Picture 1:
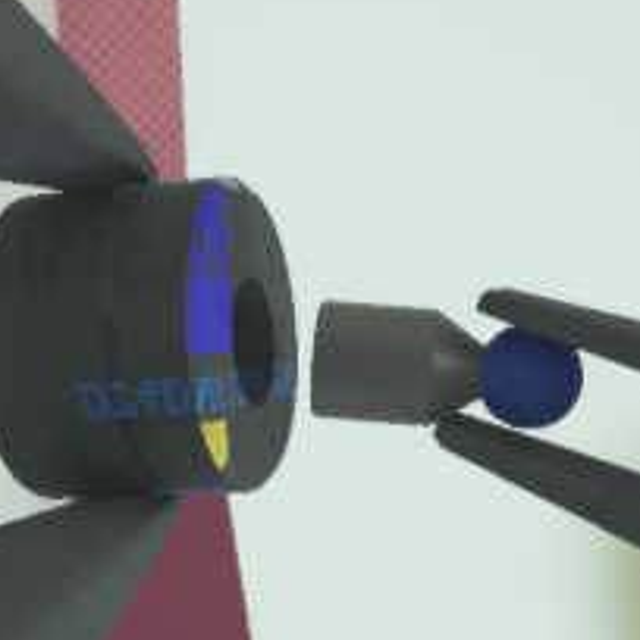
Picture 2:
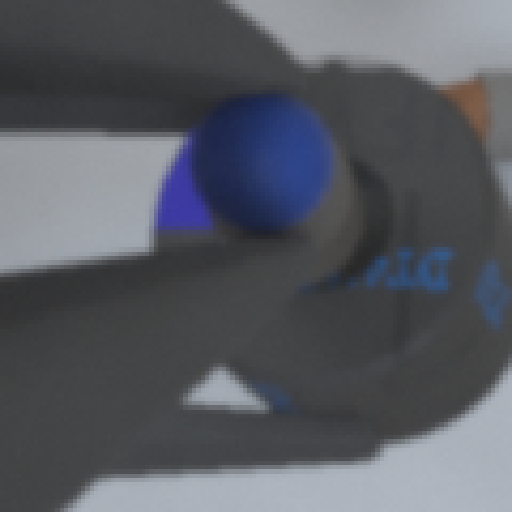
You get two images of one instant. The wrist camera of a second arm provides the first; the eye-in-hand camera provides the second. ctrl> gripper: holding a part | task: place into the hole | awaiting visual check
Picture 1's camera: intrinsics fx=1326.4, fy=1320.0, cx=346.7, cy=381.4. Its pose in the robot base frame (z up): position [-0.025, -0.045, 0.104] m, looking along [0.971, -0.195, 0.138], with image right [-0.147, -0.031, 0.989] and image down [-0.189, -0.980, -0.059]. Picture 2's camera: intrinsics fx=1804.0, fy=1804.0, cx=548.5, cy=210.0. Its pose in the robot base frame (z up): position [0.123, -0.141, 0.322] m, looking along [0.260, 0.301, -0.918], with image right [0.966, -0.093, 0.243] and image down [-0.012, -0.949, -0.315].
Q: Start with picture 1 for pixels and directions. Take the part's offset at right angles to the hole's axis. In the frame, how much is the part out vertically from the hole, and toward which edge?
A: 2.8 mm, toward the bottom edge
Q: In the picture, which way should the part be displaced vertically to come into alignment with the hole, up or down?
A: Up
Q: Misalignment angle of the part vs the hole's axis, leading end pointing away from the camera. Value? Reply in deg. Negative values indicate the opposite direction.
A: -10.6
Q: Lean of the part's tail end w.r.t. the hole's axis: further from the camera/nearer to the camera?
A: Further
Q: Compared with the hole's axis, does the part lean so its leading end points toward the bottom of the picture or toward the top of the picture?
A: Up
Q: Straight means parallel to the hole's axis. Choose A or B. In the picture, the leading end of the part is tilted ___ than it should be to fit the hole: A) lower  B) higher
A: B
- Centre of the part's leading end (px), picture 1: x=317, y=358
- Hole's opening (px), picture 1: x=254, y=341
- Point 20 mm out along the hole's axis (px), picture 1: x=398, y=332
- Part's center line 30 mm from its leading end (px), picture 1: x=542, y=377
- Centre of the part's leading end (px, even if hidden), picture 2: x=294, y=218
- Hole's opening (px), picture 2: x=321, y=221
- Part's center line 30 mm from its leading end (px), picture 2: x=259, y=157
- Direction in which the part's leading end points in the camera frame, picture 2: [-0.02, 0.20, 0.98]
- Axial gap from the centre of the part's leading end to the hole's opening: 8.8 mm
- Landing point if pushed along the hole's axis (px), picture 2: x=315, y=243
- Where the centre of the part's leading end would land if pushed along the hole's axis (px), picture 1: x=254, y=362
